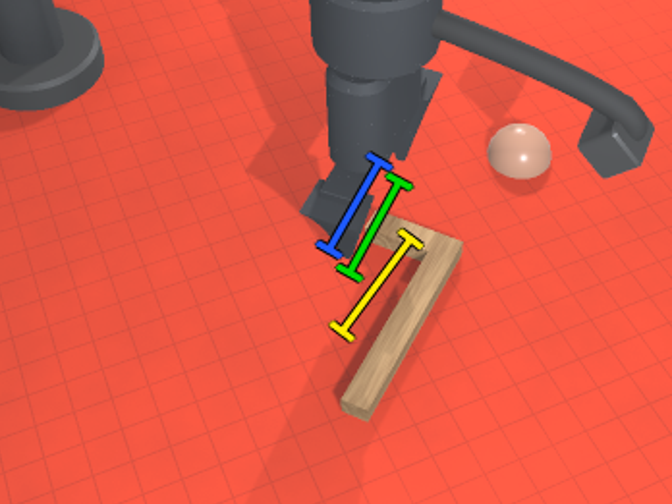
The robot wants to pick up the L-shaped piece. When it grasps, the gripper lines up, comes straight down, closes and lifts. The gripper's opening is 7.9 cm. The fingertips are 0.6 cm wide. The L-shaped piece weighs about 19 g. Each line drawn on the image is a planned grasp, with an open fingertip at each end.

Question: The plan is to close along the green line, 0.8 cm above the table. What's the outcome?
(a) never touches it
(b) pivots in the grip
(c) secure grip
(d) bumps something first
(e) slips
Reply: c
